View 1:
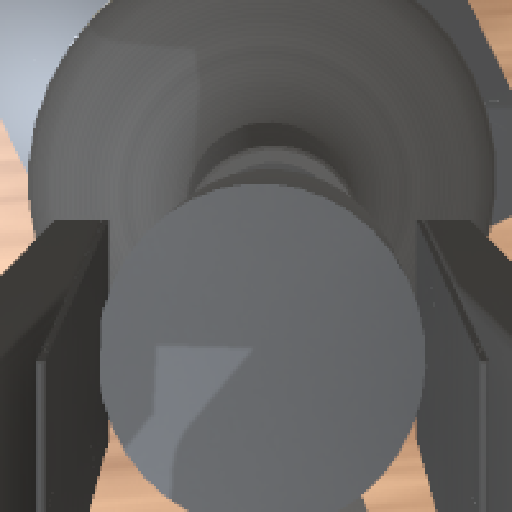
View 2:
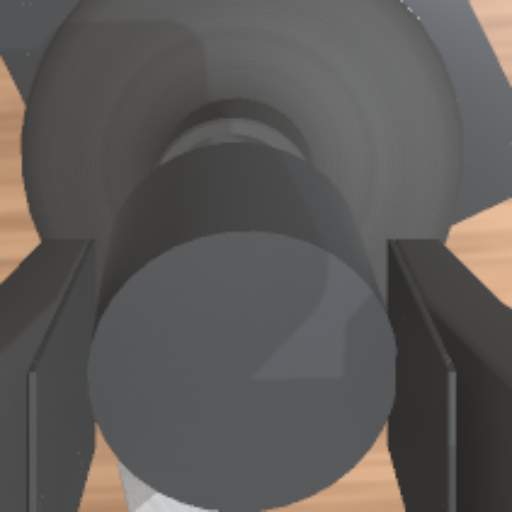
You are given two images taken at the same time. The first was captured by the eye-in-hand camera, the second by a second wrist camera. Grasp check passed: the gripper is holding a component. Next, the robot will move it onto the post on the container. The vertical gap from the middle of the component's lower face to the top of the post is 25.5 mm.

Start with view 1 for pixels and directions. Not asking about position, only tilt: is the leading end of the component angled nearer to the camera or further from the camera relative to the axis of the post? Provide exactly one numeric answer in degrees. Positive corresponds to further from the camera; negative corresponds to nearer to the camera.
10
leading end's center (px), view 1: (270, 308)
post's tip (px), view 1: (273, 236)
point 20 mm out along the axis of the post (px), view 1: (281, 289)
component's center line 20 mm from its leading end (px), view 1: (261, 348)
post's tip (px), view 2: (231, 203)
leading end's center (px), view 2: (234, 262)
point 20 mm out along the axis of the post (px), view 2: (224, 249)
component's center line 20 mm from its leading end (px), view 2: (243, 364)
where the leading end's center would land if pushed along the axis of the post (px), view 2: (243, 202)
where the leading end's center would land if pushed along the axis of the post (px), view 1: (261, 238)
